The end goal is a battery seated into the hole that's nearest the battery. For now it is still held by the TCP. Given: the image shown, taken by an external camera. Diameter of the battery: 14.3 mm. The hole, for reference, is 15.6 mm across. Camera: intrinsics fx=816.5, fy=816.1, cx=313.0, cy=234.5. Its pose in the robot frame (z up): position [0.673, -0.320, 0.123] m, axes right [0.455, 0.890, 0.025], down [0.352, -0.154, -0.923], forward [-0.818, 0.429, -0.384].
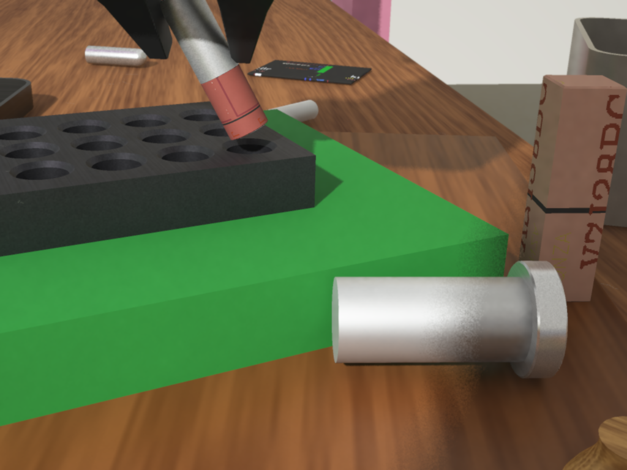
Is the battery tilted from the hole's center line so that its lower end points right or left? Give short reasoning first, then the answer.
Lower end at (249, 130)
30 mm back along its center line: (206, 49)
If it were straight, that would be at (249, 40)
The difference has a component of 42.7 px left
At about 3.08 px/mm, that's 42.7 / 3.08 = 13.9 mm
Its tail end leans asin(13.9 / 30) = 28° that way, so its lower end points right
Final answer: Right
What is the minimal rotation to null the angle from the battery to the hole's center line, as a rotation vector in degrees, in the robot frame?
[-23, 16, 0]
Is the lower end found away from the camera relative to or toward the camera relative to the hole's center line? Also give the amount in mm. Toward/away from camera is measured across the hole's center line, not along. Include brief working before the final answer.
Lower end at (249, 130), hole at (249, 145)
Gap along the axis ≈ 5.1 mm
Pushed straight in, it lands at (249, 145)
Its miss has a component of 0.8 px away from the camera
Scale that way ≈ 0.83 px/mm
Offset = 0.8 / 0.83 = 1.0 mm
Final answer: Away, 1.0 mm
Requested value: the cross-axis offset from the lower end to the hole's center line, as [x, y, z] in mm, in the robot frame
[0.8, -0.5, 0.0]
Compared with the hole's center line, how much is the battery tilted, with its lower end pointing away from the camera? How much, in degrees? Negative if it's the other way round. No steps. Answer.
-6
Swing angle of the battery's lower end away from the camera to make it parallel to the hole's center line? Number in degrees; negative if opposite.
6
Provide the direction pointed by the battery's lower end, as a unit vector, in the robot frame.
[0.26, 0.39, -0.88]
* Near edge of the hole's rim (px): (249, 152)
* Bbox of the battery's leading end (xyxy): [231, 120, 268, 140]
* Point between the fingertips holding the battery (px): (202, 51)
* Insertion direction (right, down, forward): [-0.03, 0.92, 0.38]
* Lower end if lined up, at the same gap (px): (249, 131)
